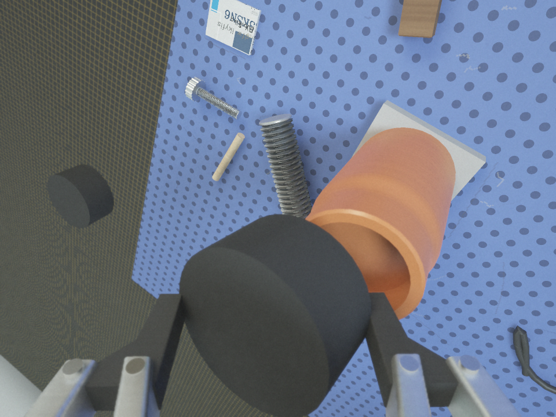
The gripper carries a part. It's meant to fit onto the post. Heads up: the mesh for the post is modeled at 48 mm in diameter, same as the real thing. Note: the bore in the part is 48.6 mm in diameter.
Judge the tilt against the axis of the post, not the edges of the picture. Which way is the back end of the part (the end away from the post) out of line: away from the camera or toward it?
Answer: Toward it

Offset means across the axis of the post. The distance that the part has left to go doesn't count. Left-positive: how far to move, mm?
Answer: -13 mm

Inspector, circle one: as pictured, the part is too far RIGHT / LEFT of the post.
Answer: Left

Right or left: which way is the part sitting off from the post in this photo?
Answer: left

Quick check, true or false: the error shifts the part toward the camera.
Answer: False

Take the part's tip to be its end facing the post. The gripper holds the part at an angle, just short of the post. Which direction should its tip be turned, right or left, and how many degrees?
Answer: Left, 9 degrees
